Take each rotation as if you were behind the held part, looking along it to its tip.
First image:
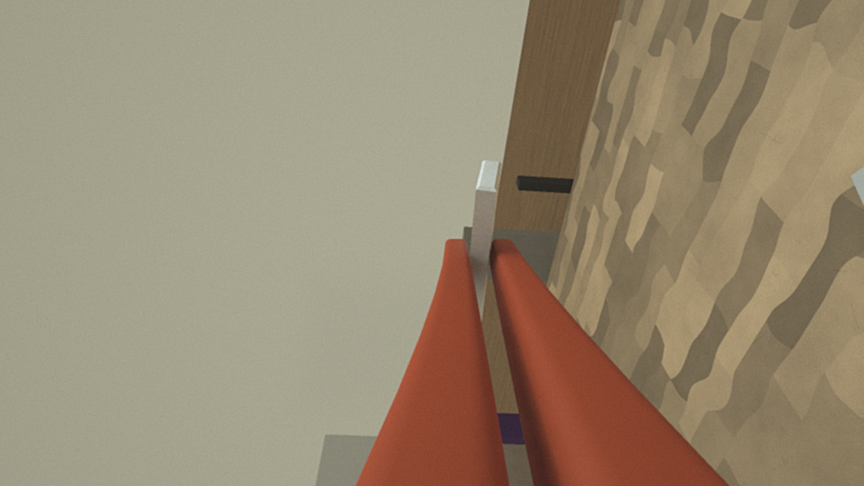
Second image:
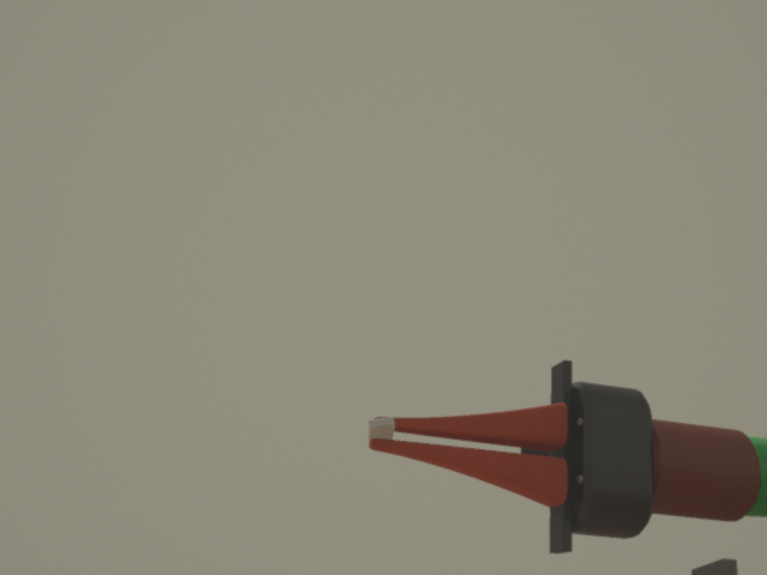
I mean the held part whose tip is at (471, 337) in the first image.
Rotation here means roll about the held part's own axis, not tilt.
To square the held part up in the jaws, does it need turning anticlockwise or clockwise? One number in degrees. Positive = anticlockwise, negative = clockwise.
11
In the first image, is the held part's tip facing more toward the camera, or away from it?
Away
